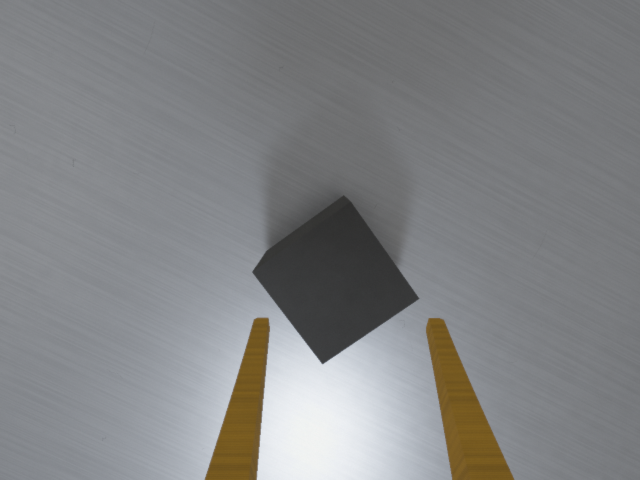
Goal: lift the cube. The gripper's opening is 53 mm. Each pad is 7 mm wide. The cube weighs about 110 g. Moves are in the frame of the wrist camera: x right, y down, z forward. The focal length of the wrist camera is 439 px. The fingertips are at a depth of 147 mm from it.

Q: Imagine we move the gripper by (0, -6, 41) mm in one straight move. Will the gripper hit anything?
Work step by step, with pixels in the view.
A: Path of the gripper's tip: (348, 322) to (341, 289)
Height above the table: 86 mm to 44 mm
After 36 mm, a finger hits the cube at (414, 298).
Answer: Yes
